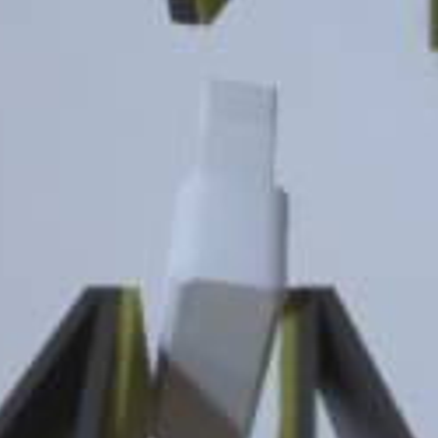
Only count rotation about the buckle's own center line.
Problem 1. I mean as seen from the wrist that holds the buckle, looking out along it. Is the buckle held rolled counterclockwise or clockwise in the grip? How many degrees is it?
Clockwise, 11°
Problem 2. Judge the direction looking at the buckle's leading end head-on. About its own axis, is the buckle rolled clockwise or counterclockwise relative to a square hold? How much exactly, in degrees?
Counterclockwise, 11°
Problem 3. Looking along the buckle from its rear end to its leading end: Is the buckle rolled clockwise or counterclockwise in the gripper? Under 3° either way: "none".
Clockwise
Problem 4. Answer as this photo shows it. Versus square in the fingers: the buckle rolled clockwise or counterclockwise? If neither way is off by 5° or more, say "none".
Clockwise
